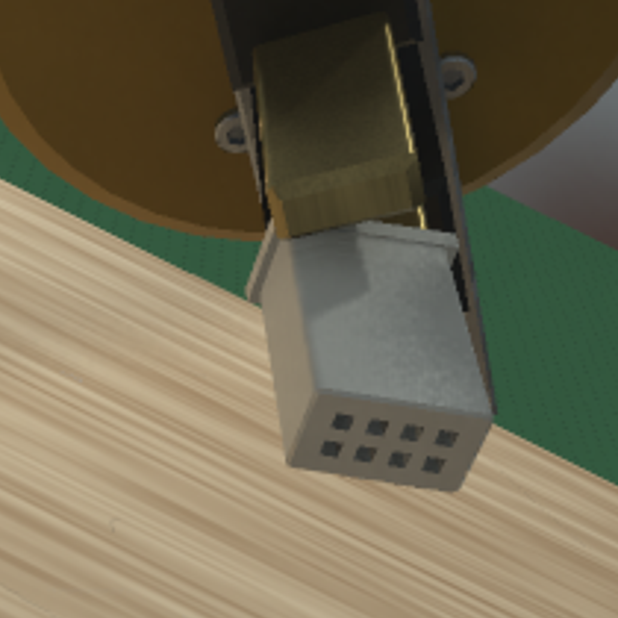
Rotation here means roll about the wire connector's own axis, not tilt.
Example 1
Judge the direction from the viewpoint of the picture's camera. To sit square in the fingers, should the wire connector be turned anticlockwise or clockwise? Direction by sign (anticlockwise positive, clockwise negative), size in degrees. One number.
+28
